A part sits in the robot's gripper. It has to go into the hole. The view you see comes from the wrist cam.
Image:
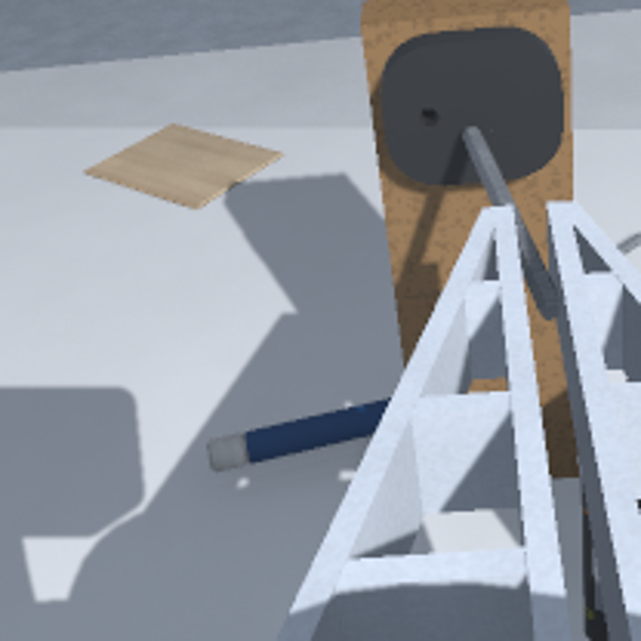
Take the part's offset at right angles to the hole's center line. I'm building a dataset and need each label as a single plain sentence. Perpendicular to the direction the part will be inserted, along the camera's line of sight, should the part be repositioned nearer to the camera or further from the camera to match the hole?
It should be repositioned nearer to the camera.
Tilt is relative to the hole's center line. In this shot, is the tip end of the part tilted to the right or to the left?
It's tilted to the left.
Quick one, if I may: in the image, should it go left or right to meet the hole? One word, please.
left
